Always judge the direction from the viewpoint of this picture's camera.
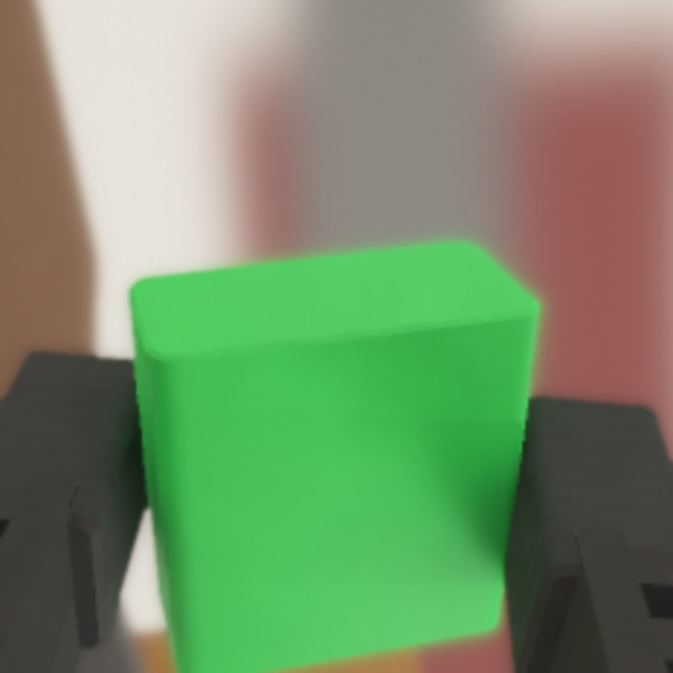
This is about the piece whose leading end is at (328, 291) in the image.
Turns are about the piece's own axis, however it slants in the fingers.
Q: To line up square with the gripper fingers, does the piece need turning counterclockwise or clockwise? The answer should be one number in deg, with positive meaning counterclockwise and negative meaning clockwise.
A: -19

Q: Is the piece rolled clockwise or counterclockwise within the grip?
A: counterclockwise
